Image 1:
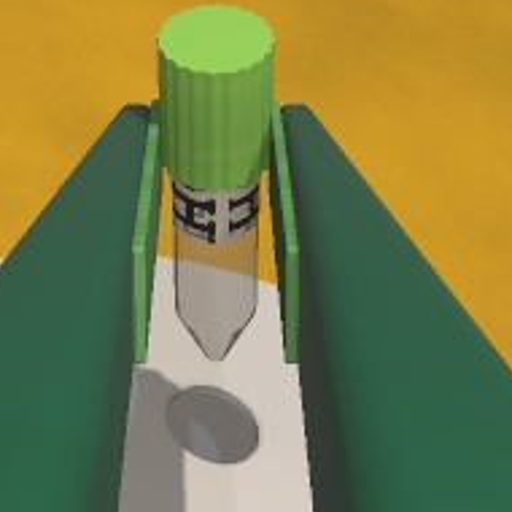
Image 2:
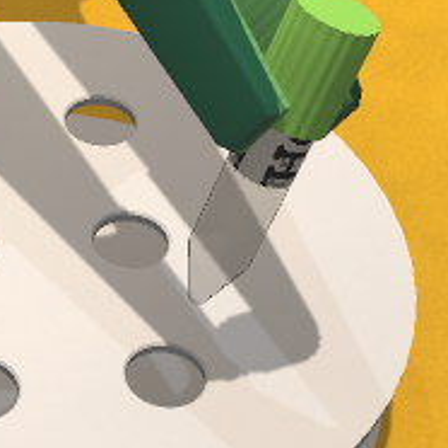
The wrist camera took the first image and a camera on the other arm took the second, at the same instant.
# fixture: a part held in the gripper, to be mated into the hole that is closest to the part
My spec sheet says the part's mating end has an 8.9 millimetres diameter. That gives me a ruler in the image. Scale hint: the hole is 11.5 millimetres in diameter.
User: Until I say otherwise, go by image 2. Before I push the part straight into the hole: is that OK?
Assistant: Not yet. Swing the part's tail end 12.2° to the left and 14.1° toward the viewer, pivoting on its tip. Move the part 1.9 mm to the left and 3.6 mm toward the viewer. Then guide it straight in.
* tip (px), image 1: (215, 354)
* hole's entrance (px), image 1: (214, 421)
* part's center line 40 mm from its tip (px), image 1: (215, 71)
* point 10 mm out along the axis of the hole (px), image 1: (242, 366)
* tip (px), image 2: (195, 299)
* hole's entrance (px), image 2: (165, 374)
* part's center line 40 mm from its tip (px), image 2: (323, 39)
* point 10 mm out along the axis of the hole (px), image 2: (175, 326)
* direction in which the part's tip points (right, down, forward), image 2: [-0.30, 0.70, 0.65]
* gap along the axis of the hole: 12.1 mm
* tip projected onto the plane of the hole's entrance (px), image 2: (183, 358)
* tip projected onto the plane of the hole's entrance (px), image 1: (182, 422)
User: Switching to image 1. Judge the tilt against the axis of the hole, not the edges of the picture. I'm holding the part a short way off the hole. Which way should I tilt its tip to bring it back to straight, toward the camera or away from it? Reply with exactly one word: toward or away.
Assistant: toward
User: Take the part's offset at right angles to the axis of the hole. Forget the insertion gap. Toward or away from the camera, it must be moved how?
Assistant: Away from the camera
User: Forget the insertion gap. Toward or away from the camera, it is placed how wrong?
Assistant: Too much toward the camera
